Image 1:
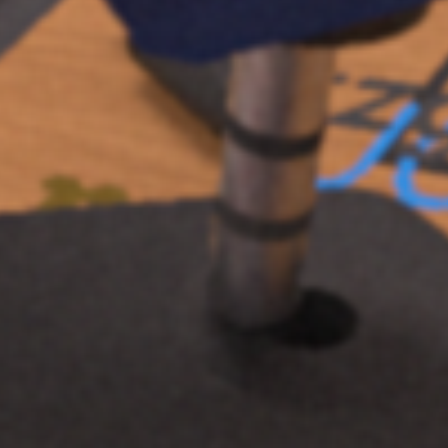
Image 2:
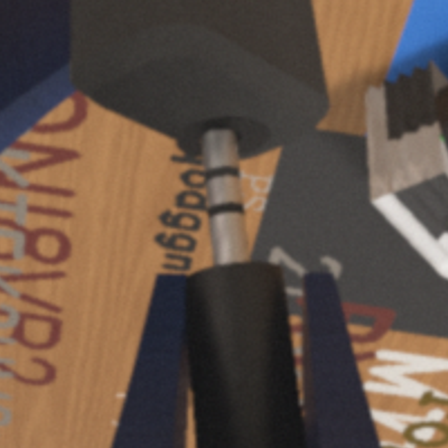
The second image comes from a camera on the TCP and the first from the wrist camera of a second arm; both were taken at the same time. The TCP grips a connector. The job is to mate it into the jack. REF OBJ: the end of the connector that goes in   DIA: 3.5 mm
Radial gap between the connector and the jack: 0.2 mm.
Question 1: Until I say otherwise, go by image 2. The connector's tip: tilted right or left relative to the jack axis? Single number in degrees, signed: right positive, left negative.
-1
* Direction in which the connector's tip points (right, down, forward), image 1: [-0.08, 0.86, 0.50]
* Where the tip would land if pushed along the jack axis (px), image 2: [217, 129]
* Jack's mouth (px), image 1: [307, 318]
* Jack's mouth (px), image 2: [223, 138]
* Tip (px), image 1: [249, 304]
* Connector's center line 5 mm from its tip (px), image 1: [265, 194]
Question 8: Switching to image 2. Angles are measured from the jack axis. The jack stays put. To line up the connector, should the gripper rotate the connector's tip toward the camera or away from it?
Rotate the tip 3° away from the camera.
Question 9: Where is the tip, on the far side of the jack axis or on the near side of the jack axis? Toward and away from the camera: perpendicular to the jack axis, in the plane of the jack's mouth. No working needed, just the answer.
Near side
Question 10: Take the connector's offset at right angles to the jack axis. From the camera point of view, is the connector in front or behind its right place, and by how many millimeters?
In front, 2.1 mm
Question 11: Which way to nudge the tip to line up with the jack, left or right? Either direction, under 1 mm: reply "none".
none
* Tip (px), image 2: [217, 131]
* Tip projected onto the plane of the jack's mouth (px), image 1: [249, 309]
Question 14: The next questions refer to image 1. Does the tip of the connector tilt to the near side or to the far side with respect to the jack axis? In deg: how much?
0 deg
